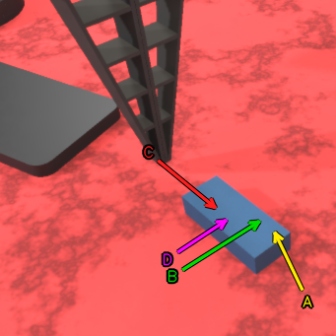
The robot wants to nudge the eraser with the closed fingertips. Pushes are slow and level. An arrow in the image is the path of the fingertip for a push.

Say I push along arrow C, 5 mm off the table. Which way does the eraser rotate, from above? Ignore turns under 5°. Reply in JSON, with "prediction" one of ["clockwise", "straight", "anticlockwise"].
{"prediction": "straight"}
